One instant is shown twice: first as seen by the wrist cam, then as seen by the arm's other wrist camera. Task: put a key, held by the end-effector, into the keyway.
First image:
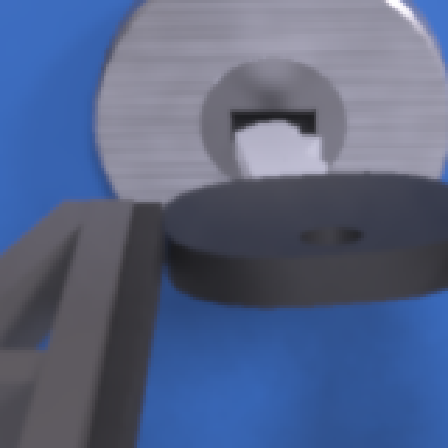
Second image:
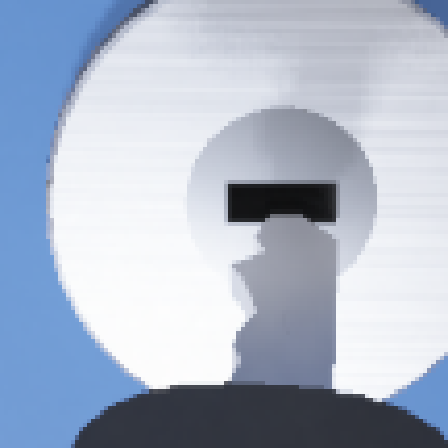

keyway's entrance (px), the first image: (273, 125)
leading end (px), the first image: (272, 134)
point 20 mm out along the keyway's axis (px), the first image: (268, 246)
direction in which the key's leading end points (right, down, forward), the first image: [-0.12, -0.05, 0.99]
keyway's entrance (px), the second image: (281, 202)
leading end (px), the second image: (286, 229)
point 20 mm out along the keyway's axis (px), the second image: (316, 285)
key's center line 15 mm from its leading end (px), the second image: (276, 355)
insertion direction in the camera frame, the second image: [0.00, -0.19, 0.98]
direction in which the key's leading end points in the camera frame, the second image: [0.13, -0.43, 0.90]
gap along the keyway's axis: 3.6 mm
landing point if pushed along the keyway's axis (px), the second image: (280, 216)
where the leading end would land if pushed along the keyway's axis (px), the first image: (273, 115)
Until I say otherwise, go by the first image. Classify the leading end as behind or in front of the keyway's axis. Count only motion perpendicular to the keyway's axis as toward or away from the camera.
in front
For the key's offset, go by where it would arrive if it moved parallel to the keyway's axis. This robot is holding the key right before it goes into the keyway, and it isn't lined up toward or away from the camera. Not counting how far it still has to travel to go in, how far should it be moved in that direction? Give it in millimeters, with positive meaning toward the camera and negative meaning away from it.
-0.9 mm
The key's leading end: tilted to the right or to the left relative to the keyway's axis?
left
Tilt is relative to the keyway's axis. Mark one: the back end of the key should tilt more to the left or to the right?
left
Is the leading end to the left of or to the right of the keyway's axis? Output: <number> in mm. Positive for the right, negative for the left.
0.0
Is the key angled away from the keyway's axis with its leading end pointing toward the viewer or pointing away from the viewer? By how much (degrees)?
15° away
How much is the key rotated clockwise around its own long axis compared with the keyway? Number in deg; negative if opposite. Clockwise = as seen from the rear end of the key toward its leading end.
0
